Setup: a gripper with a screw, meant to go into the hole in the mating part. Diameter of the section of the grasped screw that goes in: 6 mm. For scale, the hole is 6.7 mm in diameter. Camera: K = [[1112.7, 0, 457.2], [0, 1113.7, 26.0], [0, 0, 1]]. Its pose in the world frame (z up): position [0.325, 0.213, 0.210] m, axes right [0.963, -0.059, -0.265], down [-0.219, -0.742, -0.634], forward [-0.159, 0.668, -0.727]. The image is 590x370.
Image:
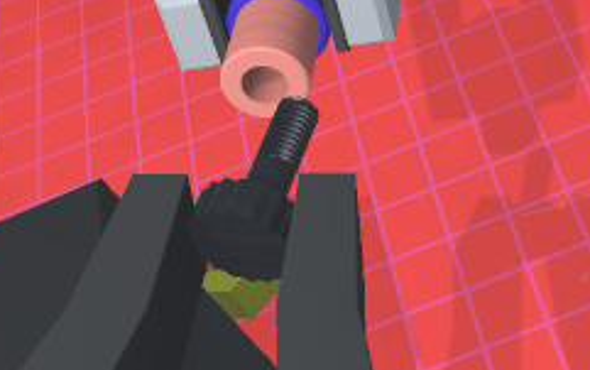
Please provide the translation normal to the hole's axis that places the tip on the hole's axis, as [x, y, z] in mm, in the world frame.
[-5.6, 0.2, 1.0]
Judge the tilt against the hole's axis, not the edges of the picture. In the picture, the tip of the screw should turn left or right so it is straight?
left
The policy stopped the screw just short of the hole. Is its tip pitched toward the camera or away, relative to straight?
Its tip is pitched toward the camera.
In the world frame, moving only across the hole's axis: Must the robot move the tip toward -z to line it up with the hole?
no
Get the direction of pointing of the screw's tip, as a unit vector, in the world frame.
[0.25, 0.96, -0.13]
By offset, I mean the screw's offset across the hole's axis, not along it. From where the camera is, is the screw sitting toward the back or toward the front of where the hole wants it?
front
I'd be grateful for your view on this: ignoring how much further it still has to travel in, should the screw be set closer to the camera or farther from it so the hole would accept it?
farther
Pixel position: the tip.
[299, 109]
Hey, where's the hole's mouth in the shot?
[264, 85]
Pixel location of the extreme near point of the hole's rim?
[268, 66]
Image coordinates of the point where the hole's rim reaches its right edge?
[288, 89]
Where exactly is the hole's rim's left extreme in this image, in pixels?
[240, 80]
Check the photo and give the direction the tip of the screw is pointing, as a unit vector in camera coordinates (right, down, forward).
[0.21, -0.69, 0.70]
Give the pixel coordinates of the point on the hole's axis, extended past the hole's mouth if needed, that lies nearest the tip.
[258, 112]
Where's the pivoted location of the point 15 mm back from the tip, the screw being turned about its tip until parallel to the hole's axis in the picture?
[284, 185]
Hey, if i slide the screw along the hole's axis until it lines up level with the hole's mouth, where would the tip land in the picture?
[304, 82]
